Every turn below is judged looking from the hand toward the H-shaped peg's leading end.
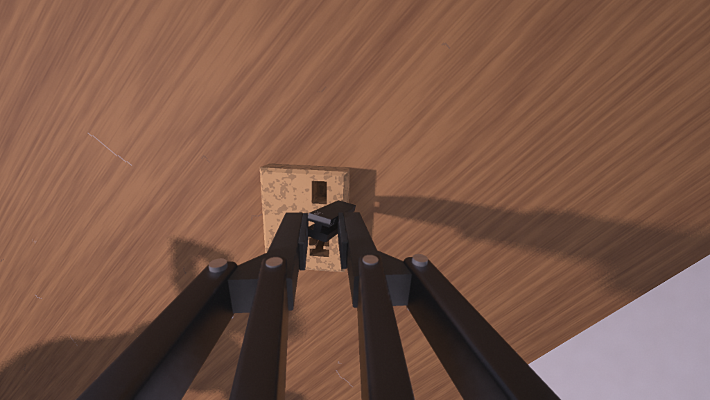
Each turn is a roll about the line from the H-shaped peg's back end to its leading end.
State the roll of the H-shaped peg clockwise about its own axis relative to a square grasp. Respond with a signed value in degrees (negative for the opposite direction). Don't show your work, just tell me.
12
